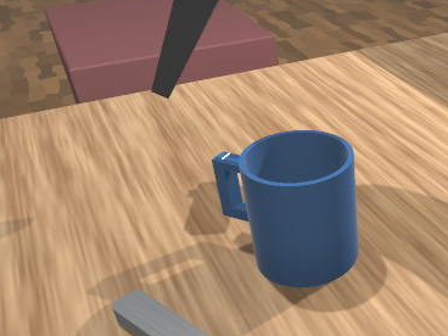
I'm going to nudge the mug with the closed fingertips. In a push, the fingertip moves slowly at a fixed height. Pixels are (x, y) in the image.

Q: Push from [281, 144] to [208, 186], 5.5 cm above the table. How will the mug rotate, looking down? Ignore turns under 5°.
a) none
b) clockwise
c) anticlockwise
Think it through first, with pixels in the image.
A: In the image, it goes mostly left.
The center of mass is at [295, 212]. Projected to the push's height, it's at [292, 185].
The push's line passes above the center of mass.
Pushing left, above the center of mass, turns it counterclockwise.
Answer: c
